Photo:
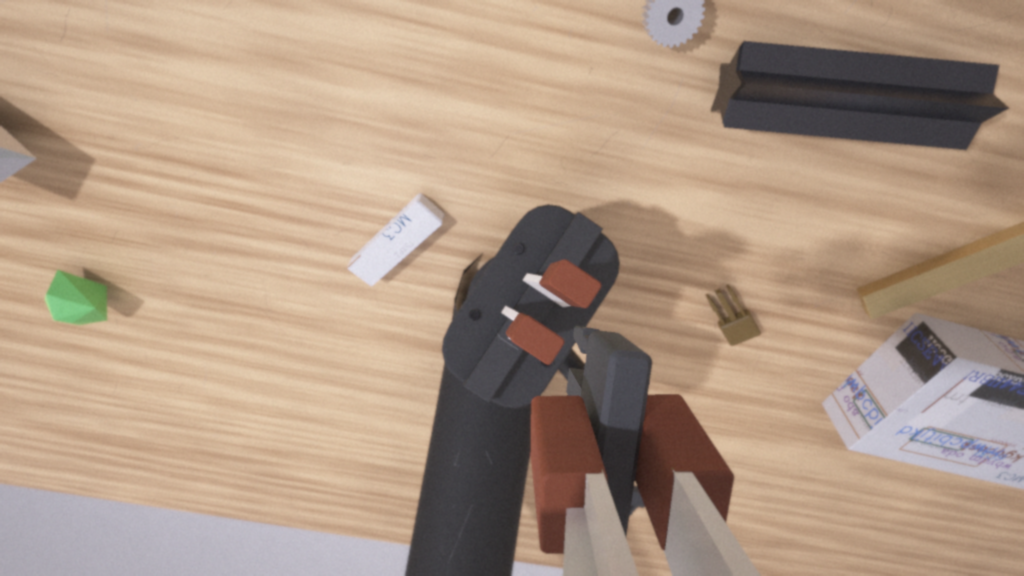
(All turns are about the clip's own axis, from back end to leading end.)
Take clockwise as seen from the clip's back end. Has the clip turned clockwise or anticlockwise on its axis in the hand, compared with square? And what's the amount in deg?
7° clockwise
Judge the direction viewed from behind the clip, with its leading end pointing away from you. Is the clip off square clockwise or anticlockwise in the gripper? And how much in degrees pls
7° clockwise
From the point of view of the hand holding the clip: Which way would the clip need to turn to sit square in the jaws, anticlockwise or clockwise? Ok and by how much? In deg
7° anticlockwise
